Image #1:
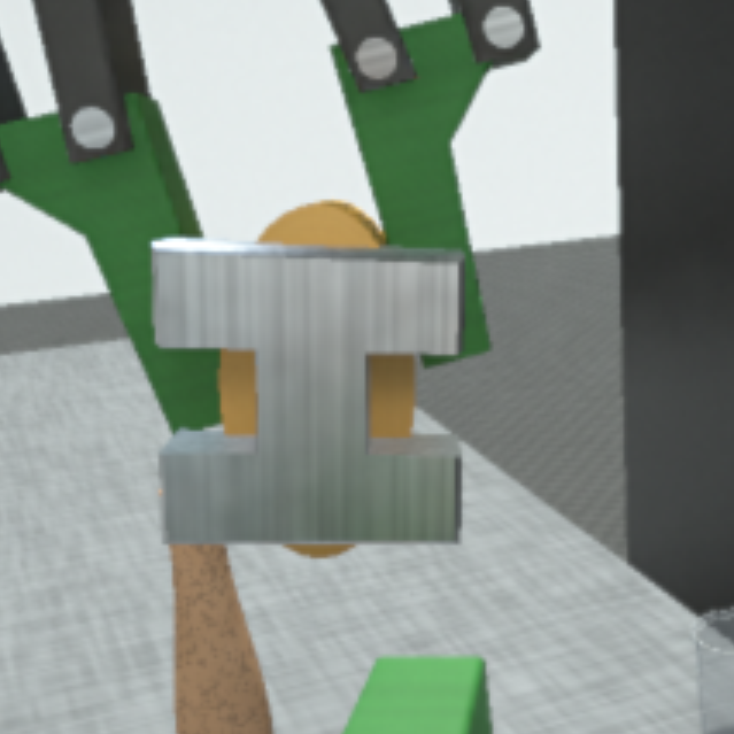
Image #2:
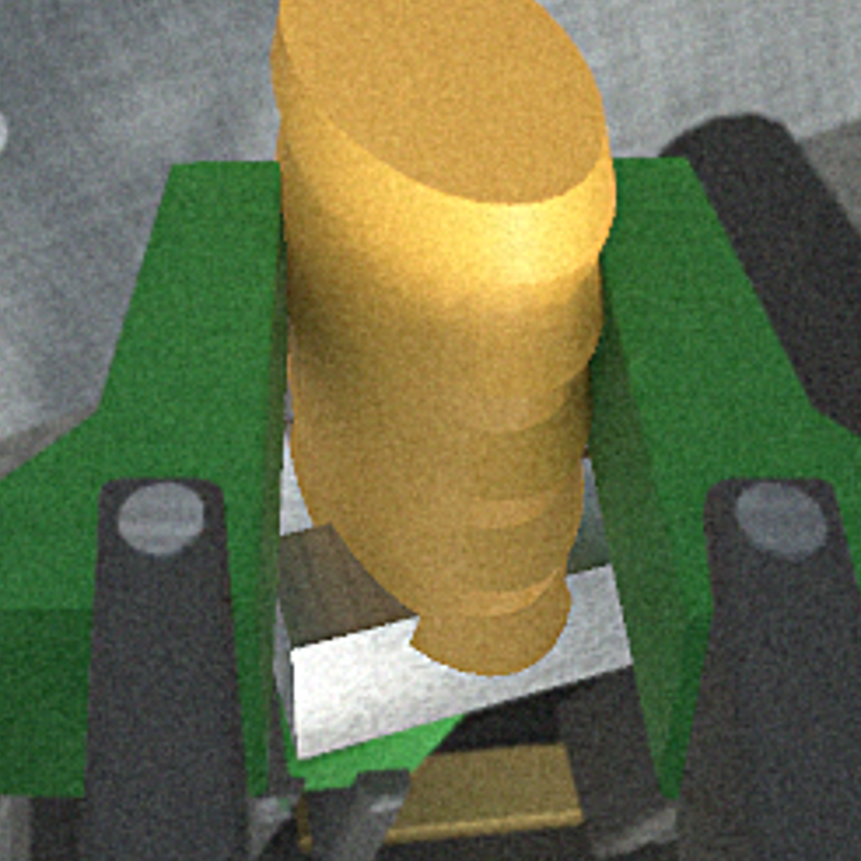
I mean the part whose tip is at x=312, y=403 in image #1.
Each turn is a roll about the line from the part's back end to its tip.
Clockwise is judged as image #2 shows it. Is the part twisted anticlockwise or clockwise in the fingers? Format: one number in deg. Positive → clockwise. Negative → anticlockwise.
-17
